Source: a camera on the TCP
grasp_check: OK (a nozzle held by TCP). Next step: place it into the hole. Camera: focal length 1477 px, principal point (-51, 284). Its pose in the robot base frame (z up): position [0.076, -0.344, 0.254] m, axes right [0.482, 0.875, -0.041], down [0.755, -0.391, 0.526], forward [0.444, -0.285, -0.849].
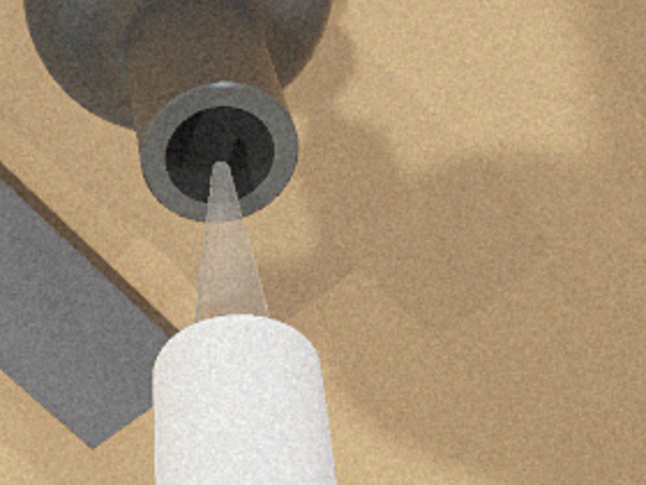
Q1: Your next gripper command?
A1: Tilt the nozzle's rear end 5.8° right and 9.1° to the near side, pivoting on its tip. Then guide it straight in.
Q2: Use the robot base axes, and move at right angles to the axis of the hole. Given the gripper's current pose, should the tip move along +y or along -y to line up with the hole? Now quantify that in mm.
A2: 0 mm
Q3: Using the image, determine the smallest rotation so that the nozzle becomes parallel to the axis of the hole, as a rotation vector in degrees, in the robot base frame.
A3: [-7, -8, 0]
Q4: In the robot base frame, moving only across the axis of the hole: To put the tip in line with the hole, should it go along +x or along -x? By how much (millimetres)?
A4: -x, 1 mm
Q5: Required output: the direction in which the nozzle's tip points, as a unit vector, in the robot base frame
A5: [-0.13, 0.13, -0.98]
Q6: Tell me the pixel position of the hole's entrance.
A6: (219, 155)
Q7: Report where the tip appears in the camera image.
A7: (220, 167)
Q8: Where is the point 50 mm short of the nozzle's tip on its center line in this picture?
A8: (241, 440)
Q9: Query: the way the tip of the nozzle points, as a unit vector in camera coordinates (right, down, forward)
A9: [0.09, -0.67, 0.74]
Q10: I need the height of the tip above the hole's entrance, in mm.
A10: 2 mm
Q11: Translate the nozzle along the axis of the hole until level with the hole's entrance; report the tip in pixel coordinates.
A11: (219, 160)
